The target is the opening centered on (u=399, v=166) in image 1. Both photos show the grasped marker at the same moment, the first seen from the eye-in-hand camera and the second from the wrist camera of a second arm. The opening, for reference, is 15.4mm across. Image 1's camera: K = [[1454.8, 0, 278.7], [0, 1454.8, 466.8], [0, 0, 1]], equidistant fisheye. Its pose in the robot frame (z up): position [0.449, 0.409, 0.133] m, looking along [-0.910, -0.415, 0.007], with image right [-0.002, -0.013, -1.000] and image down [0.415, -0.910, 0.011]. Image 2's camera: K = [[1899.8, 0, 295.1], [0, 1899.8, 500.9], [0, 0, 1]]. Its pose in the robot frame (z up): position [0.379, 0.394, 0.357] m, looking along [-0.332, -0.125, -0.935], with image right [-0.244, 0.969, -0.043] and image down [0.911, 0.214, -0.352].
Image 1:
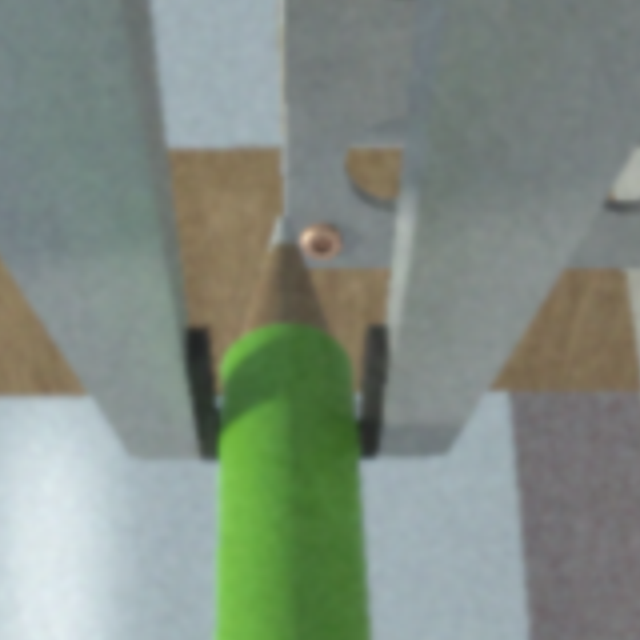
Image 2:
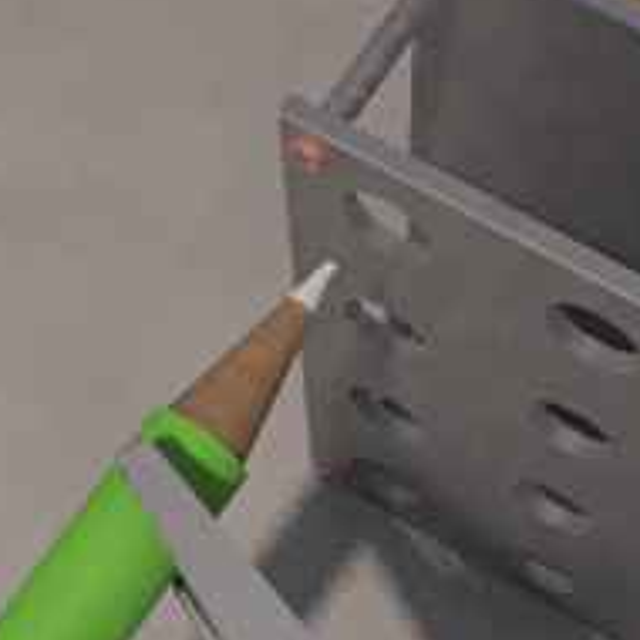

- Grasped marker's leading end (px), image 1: [284, 221]
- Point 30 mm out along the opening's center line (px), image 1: [416, 292]
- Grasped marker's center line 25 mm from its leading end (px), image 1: [286, 343]
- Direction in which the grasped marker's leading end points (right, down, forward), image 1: [-0.01, -0.70, 0.71]
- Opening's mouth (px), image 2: [386, 228]
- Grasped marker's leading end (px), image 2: [332, 264]
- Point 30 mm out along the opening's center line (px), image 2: [272, 393]
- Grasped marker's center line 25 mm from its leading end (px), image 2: [224, 411]
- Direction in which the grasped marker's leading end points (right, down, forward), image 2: [0.56, -0.79, 0.26]
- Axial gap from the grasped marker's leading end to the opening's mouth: 15.8 mm
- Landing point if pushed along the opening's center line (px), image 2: [394, 174]
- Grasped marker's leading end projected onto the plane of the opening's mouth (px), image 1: [283, 159]
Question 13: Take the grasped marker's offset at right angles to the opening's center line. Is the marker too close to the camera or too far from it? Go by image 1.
Too close
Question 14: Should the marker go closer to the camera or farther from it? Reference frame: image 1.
Farther
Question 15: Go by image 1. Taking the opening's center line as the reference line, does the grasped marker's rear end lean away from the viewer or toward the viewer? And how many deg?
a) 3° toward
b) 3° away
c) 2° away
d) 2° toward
c
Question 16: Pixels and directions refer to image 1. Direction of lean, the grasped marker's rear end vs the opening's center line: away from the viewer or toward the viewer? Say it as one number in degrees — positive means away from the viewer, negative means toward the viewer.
2
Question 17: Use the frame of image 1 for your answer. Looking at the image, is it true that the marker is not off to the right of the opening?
Yes
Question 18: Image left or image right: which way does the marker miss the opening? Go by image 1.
Image left
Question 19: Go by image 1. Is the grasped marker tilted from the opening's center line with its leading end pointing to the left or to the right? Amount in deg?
0°
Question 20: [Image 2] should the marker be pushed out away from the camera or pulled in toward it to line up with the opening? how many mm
pushed out away from the camera, 15.8 mm
